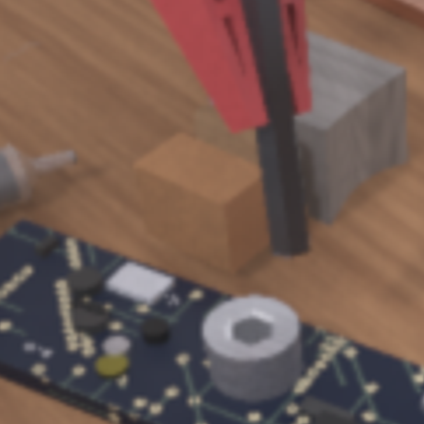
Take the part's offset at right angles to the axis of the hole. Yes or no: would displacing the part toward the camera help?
Yes

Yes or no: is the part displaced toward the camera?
No

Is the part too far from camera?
Yes

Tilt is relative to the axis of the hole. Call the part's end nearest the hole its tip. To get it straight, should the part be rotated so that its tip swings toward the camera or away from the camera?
Away from the camera

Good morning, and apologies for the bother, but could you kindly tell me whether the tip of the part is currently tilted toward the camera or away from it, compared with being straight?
Toward

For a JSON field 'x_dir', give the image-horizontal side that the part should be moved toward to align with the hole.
left

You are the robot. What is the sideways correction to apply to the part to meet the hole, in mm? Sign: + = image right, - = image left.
-8.9 mm

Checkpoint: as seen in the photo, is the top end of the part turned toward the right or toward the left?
left
